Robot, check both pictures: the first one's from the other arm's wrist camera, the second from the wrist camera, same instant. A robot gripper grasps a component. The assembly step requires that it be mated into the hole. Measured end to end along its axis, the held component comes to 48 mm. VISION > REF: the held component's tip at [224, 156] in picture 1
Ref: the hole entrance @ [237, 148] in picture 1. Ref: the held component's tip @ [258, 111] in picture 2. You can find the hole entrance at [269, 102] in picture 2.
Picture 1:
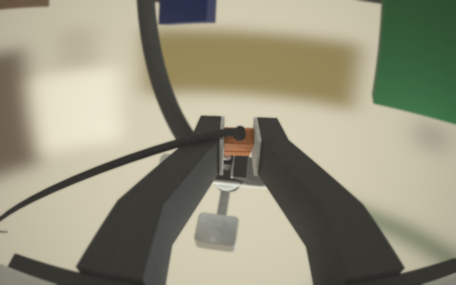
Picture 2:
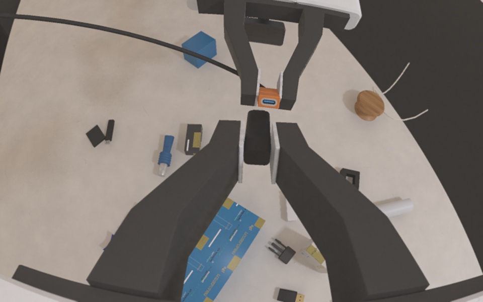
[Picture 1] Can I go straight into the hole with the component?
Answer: No. Tilt the component's rear end 5 deg toward the camera, pivoting on its tip. Turn it 4 deg clockwise, as seen from its rear end. Move the component 7 mm right. Then guide it straight in.
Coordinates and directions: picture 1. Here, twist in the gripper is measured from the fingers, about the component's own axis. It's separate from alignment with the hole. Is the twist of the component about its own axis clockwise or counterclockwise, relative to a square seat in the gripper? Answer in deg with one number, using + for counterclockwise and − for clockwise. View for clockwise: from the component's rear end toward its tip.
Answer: 0
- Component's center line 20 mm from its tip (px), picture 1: [223, 160]
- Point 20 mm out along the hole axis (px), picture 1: [235, 156]
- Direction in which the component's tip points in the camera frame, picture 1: [0.03, -0.19, -0.98]
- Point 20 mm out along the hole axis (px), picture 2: [270, 111]
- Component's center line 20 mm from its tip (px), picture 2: [258, 127]
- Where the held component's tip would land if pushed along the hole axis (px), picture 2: [258, 101]
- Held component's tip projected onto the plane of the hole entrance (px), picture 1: [224, 147]
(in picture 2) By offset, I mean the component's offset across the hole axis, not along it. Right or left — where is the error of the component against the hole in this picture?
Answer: Left
